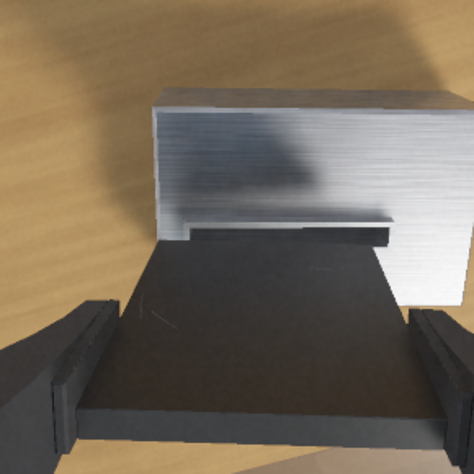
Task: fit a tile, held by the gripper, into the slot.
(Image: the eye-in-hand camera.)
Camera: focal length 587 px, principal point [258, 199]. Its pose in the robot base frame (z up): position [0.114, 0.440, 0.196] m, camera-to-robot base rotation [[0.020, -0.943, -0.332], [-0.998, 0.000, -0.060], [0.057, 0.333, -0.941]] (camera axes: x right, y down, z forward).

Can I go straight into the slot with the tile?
No. Tilt the tile's tail end 4° to the right and 3° further from the camera, pivoting on its leading end. Move the tile 7.8 mm to the right and 2.2 mm further from the camera. Then guide it straight in.

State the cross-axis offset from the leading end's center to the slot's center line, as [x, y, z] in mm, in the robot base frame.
[-0.4, -8.1, 0.0]

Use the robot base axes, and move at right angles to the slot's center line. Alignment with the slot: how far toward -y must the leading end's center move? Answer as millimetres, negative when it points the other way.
8.1

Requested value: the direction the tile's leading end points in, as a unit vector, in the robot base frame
[-0.03, -0.08, -1.00]

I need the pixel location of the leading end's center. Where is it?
[265, 252]

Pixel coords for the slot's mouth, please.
[290, 237]

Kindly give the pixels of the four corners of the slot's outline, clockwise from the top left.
[189, 227], [390, 227], [388, 247], [189, 248]

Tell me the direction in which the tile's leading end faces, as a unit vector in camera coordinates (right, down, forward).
[0.02, -0.30, 0.95]

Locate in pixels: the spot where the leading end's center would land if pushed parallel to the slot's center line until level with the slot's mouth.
[262, 236]
